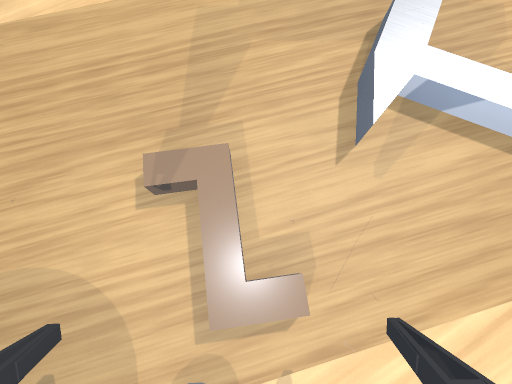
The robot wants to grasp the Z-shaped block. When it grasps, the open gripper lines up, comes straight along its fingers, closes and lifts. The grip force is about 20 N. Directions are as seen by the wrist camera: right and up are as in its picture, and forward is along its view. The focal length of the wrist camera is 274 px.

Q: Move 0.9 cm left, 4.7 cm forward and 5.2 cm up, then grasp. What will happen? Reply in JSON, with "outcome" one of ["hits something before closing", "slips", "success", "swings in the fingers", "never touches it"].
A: {"outcome": "never touches it"}
